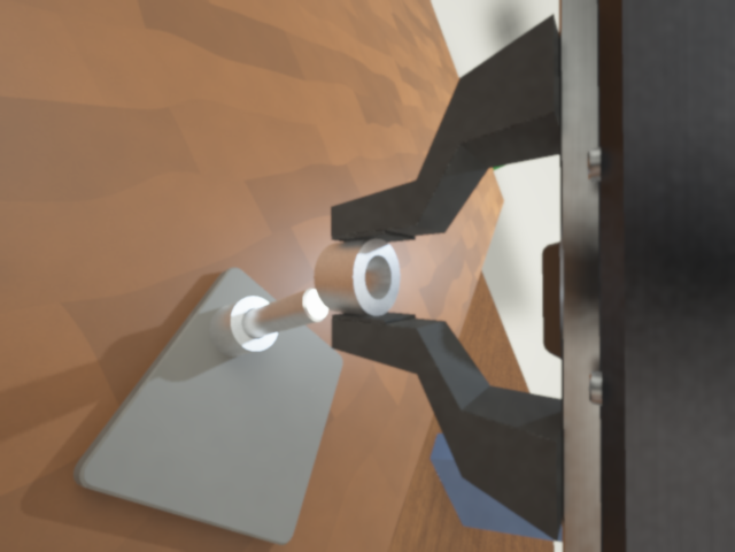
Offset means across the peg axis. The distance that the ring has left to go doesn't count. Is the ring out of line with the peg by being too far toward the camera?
Yes

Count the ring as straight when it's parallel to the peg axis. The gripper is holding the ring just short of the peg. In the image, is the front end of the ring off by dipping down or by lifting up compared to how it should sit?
up

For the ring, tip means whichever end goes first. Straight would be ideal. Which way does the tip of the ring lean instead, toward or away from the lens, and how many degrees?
Away from the lens, 8°

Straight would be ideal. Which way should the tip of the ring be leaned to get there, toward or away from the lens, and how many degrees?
Toward the lens, 8°

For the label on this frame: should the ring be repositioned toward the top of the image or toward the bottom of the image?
Bottom

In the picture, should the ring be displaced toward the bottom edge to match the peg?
Yes

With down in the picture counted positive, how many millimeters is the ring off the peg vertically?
-5.8 mm
